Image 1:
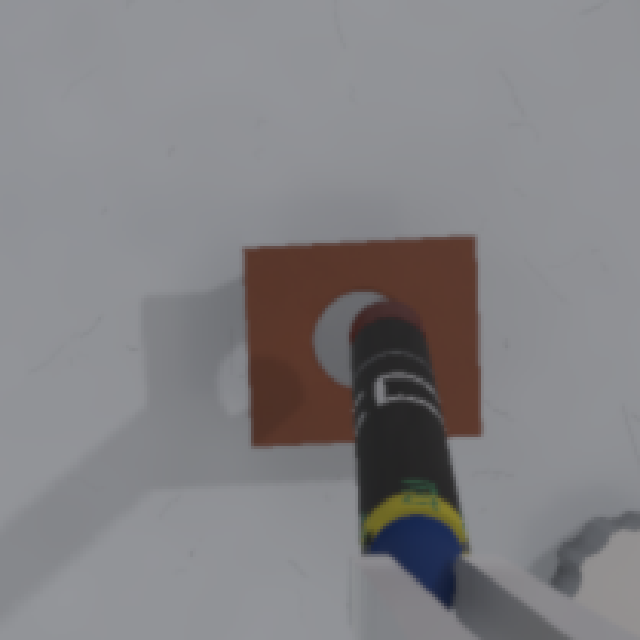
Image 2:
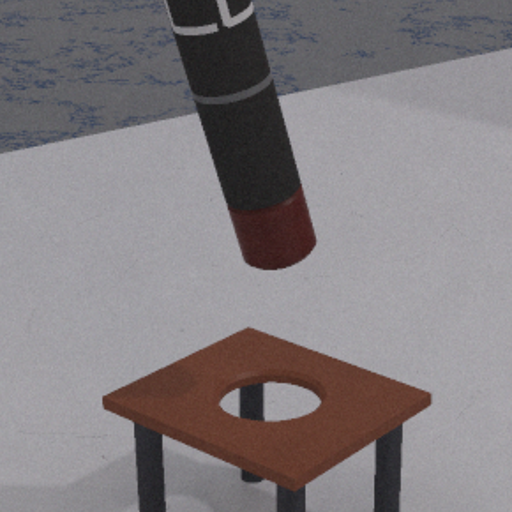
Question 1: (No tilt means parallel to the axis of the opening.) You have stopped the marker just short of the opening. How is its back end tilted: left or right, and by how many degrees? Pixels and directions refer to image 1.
Left, 4°
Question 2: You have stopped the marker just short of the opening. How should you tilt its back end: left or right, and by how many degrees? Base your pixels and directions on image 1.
Right, 4°
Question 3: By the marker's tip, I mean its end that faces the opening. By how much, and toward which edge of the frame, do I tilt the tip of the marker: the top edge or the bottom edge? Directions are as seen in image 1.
15° toward the bottom edge
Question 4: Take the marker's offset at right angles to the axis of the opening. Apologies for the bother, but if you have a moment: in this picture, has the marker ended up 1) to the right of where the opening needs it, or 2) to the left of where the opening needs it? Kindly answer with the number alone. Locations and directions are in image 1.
1
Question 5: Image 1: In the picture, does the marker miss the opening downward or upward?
It misses upward in the picture.
